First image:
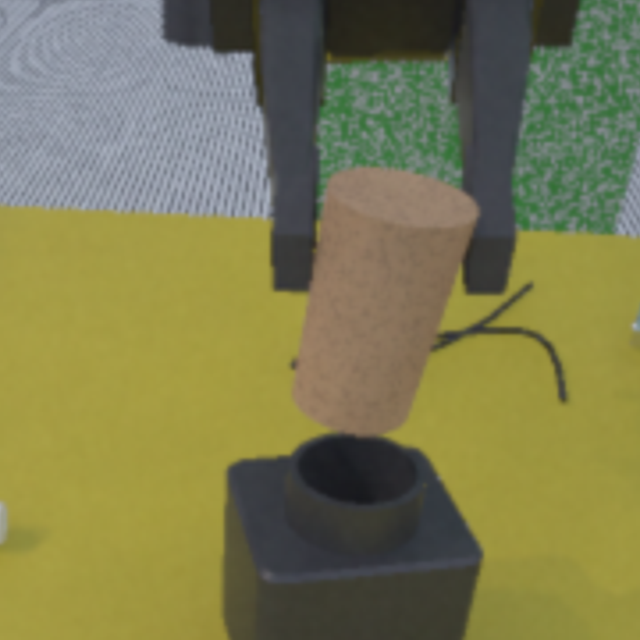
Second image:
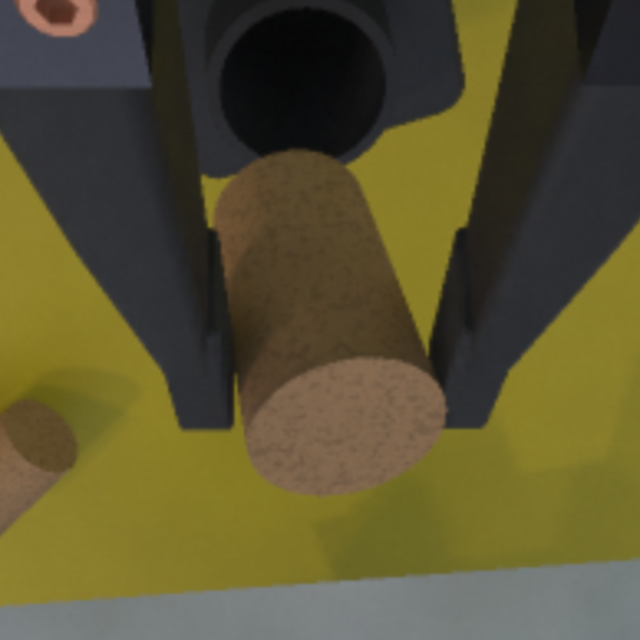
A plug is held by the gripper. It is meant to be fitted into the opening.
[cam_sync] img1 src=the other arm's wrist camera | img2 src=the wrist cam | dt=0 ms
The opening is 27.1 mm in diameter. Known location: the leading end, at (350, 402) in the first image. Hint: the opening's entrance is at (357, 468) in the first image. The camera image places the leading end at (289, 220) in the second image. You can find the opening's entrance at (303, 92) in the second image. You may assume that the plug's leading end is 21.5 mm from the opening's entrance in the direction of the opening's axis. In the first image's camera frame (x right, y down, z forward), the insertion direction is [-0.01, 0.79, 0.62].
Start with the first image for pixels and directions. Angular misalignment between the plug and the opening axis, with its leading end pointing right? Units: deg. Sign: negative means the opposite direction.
-7
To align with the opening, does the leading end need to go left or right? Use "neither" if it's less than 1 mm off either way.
Right
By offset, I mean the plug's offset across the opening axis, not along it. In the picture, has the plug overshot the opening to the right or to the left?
It has overshot to the left.
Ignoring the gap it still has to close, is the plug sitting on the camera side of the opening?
Yes
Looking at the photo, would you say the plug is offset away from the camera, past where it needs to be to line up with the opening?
No
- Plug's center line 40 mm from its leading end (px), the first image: (397, 217)
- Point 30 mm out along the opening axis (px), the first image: (372, 349)
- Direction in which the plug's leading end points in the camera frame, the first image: [-0.12, 0.77, 0.62]
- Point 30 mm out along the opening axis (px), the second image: (317, 215)
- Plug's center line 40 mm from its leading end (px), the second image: (341, 410)
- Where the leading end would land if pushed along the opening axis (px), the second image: (281, 135)
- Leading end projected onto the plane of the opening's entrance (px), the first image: (340, 486)
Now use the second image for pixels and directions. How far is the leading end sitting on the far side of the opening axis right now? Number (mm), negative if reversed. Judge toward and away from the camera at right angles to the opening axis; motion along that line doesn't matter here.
7.1
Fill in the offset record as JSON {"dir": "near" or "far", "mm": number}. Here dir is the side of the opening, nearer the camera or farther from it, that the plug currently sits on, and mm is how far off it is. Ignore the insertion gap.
{"dir": "far", "mm": 7.1}
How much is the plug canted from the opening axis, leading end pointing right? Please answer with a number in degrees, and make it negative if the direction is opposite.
-7
